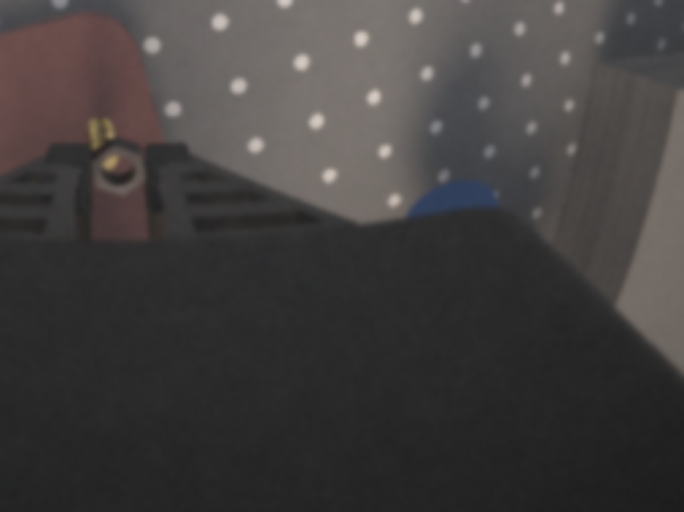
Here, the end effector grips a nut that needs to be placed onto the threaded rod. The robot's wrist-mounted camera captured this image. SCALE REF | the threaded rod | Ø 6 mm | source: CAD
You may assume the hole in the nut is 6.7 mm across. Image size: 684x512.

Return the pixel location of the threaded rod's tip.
[104, 157]
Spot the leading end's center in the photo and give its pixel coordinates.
[118, 158]
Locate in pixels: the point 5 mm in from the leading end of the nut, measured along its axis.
[118, 171]
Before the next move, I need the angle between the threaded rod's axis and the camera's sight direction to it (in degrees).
24 degrees
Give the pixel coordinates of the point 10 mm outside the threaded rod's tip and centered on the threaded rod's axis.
[107, 177]
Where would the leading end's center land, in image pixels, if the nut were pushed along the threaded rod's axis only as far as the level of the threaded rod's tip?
[115, 145]
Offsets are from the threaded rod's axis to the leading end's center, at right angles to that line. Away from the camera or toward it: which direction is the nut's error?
Toward the camera.
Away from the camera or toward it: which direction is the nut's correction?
Away from the camera.
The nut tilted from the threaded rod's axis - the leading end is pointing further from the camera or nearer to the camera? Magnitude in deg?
Unclear from this view: probably between 14 degrees nearer and 16 degrees further. A closer look or another angle would help.
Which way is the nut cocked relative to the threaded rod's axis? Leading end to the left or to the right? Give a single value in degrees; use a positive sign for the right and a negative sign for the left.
+5
